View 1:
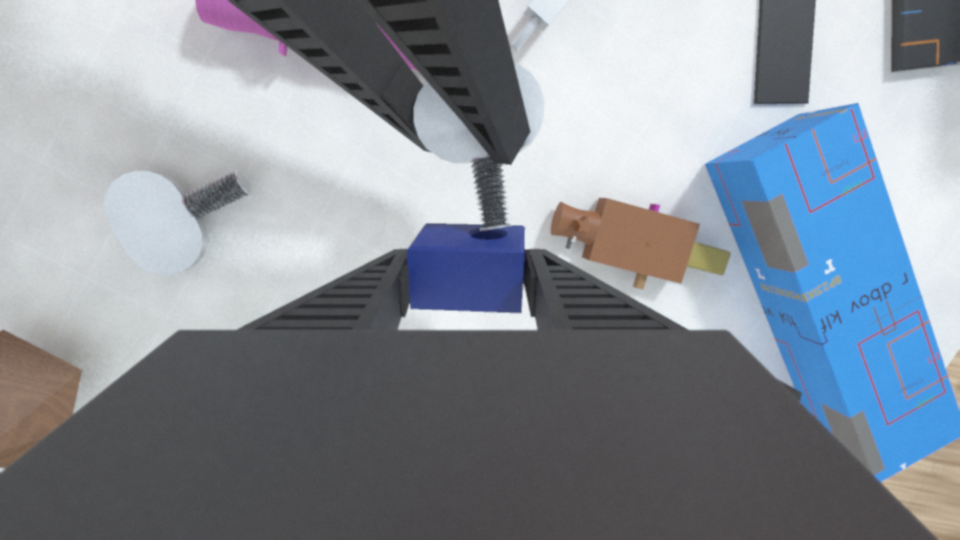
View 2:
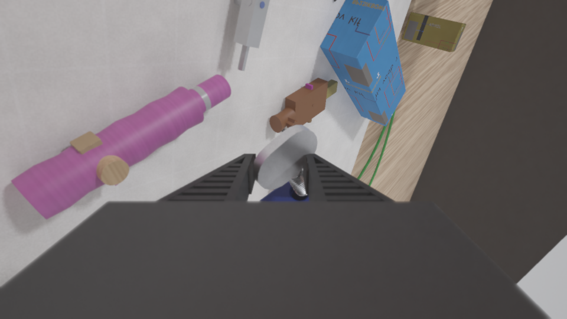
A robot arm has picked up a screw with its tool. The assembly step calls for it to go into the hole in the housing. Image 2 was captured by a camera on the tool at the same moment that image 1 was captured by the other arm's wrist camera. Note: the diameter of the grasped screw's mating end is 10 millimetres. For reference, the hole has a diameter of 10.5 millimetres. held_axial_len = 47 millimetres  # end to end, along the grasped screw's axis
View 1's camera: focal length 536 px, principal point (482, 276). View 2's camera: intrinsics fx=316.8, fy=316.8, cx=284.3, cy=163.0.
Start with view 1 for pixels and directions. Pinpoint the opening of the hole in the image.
(487, 233)
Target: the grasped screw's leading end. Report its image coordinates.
(496, 229)
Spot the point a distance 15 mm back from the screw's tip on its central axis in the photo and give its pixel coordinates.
(488, 178)
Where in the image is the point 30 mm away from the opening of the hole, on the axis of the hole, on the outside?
(487, 131)
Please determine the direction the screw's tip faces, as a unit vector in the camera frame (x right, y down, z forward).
[0.14, 0.99, 0.08]
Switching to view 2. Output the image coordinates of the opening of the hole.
(299, 192)
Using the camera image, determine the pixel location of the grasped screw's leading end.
(303, 189)
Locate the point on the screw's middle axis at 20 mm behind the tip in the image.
(293, 171)
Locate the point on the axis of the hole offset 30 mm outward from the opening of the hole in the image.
(301, 169)
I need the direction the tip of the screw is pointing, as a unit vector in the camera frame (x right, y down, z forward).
[0.31, 0.54, 0.79]
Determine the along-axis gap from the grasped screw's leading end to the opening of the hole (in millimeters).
1.6
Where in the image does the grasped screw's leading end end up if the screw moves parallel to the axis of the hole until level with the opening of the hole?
(303, 190)
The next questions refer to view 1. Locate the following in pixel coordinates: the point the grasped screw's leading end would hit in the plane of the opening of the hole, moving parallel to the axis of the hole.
(495, 234)
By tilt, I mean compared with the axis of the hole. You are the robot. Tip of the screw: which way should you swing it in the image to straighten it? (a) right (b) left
b
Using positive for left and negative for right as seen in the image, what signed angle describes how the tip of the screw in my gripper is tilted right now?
-8°
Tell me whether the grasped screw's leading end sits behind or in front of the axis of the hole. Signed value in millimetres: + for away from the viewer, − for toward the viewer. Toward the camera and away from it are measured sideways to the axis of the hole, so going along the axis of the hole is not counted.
-0.6
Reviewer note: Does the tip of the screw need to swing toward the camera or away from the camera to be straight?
The tip needs to swing 17° away from the camera.
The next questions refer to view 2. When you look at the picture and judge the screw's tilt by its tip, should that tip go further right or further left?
The tip should go further left.
